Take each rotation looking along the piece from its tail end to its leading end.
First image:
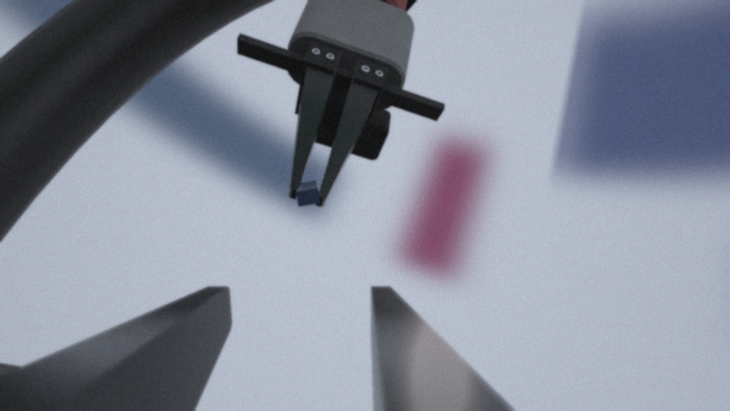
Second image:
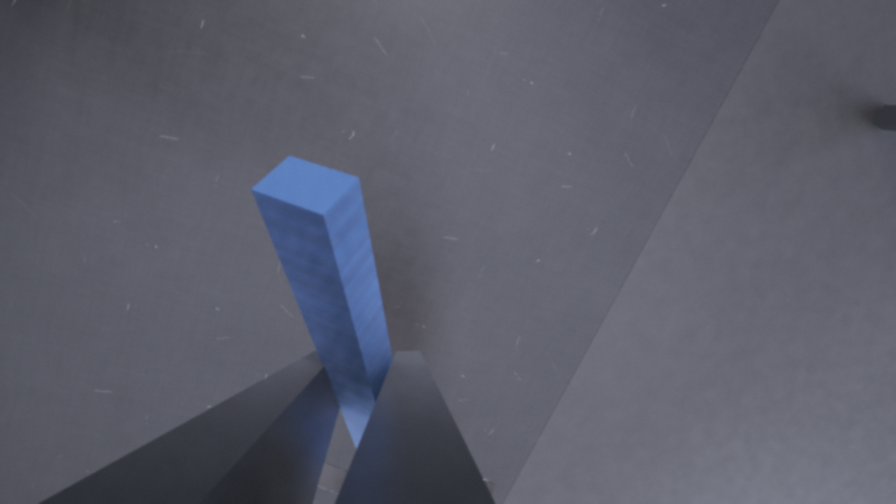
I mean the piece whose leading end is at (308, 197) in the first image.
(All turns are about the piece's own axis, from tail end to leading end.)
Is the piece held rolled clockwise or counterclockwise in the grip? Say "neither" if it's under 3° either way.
clockwise
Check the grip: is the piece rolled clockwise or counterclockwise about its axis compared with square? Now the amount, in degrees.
clockwise, 26°
